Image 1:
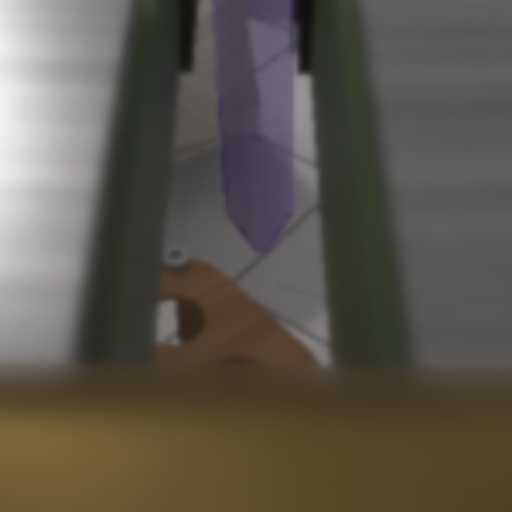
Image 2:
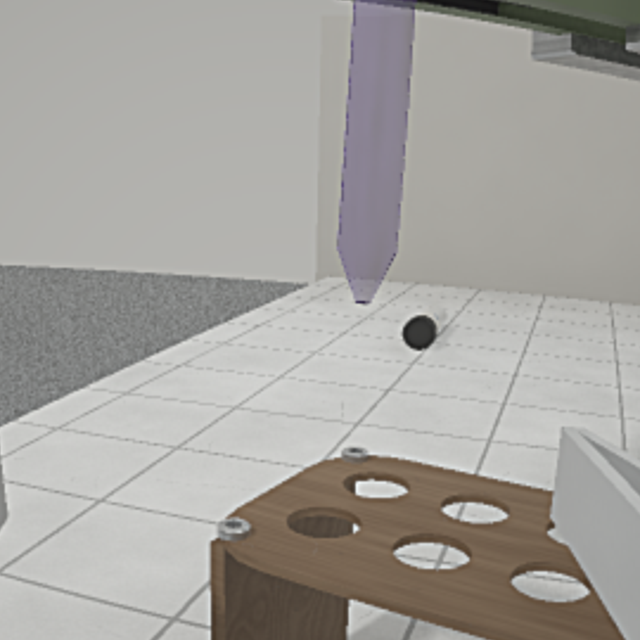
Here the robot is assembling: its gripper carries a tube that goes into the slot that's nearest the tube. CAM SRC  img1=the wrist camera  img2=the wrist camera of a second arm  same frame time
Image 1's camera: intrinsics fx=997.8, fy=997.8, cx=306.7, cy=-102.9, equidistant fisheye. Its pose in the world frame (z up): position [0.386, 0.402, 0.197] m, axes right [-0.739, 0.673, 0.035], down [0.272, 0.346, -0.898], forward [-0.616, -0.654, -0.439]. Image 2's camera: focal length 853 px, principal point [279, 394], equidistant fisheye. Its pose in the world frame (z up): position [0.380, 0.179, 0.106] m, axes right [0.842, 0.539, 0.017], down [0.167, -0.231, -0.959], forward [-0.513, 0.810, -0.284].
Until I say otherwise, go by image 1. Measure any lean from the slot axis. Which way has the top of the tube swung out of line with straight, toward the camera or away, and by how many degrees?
Toward the camera, 2°
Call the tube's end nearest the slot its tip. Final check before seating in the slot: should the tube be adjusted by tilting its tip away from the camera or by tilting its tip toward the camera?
It should be adjusted by tilting its tip 2° toward the camera.
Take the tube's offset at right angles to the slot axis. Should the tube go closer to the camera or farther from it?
Closer
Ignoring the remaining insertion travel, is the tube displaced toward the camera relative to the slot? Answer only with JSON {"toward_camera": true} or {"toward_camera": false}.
{"toward_camera": false}
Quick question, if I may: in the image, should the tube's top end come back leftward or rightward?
It should come back 2° rightward.
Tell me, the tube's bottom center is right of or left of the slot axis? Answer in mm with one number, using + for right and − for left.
3.9
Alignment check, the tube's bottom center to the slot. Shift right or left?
left
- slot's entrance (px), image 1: [238, 383]
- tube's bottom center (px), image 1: [261, 246]
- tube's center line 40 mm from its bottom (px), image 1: [254, 51]
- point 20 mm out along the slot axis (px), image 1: [237, 315]
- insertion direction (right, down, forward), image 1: [-0.04, 0.90, 0.44]
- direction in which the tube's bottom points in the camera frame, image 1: [0.00, 0.88, 0.47]
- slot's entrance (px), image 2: [376, 484]
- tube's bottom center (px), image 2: [362, 302]
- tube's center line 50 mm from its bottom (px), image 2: [383, 25]
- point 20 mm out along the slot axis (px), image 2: [382, 383]
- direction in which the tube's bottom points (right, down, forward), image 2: [-0.06, 0.95, 0.30]
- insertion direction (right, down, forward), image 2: [-0.02, 0.96, 0.28]
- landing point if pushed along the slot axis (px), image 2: [354, 478]
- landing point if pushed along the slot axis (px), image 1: [260, 371]
